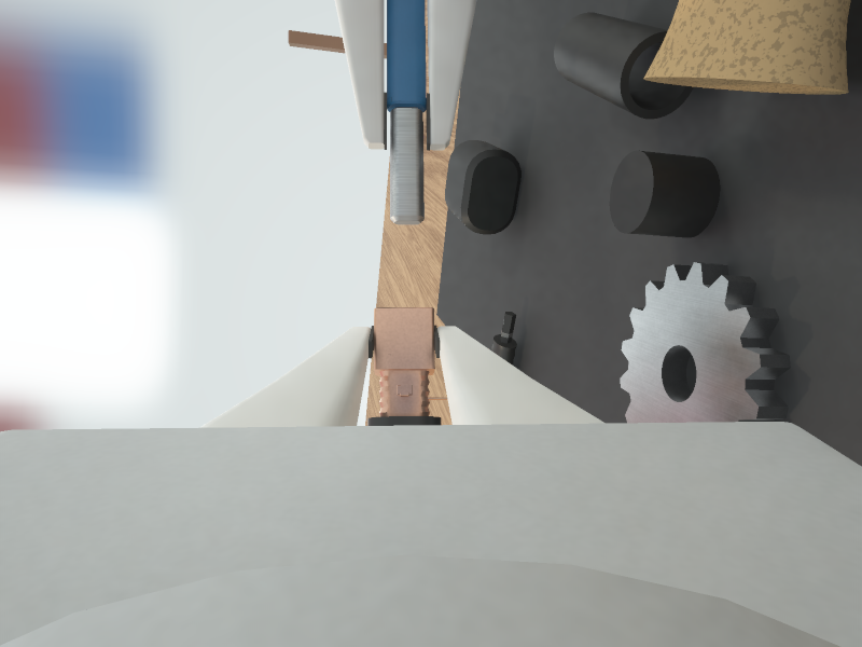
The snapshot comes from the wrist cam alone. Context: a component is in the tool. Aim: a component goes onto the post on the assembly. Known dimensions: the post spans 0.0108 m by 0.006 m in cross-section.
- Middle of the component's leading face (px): (404, 312)
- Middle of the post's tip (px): (407, 222)
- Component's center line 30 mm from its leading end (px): (404, 412)
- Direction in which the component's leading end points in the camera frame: [-0.01, -0.98, 0.22]
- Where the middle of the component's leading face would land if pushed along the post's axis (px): (403, 220)
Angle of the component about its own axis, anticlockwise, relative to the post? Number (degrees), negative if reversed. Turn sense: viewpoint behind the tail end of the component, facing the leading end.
+1
